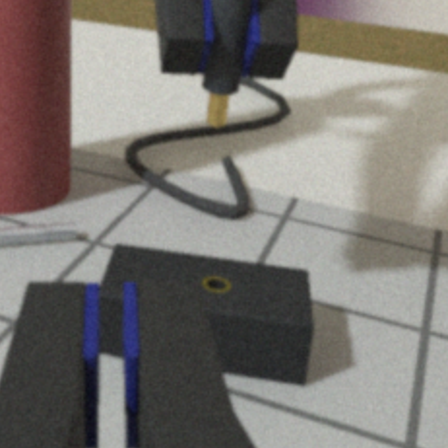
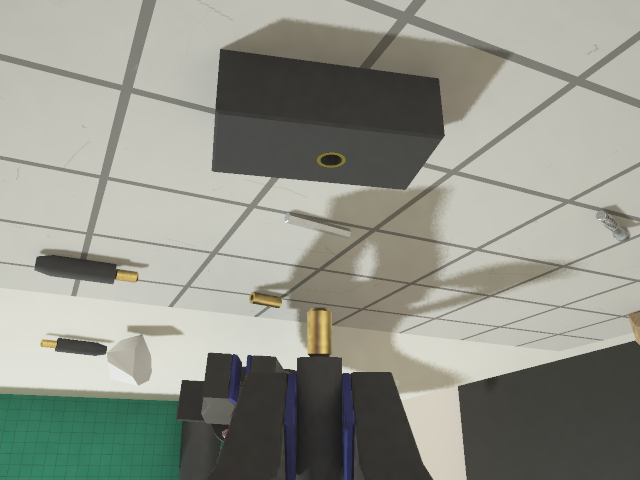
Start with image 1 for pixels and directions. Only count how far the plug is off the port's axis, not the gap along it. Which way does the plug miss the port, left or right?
left
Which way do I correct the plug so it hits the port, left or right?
right
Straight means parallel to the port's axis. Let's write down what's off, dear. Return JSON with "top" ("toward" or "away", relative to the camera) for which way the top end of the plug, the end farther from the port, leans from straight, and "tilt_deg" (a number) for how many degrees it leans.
{"top": "toward", "tilt_deg": 8}
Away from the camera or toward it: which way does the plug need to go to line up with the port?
toward
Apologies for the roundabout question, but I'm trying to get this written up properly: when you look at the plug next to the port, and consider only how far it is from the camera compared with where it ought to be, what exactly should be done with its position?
Move it closer to the camera
